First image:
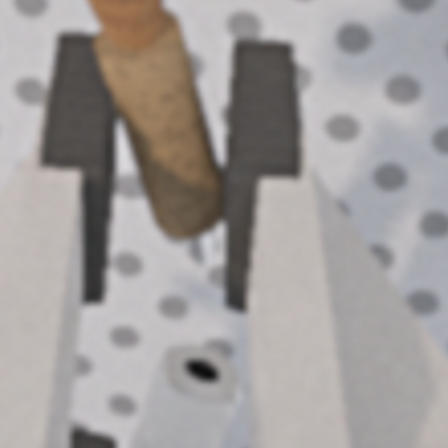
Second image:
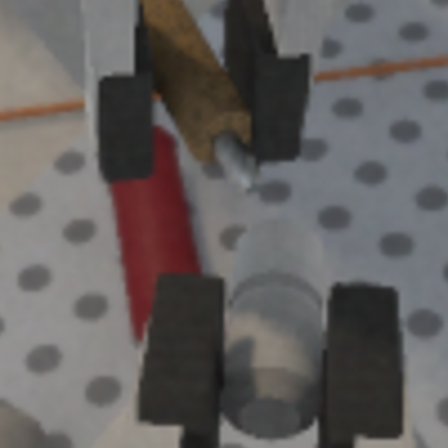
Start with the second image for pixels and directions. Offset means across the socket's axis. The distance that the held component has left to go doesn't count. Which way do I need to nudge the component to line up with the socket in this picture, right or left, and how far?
Right, 3.4 mm

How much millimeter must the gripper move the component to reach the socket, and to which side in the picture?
3.4 mm to the right

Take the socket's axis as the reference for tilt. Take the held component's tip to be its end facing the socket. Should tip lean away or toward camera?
toward

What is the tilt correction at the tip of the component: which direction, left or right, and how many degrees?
Left, 29°

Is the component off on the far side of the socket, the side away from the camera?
Yes

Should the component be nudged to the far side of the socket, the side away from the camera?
No
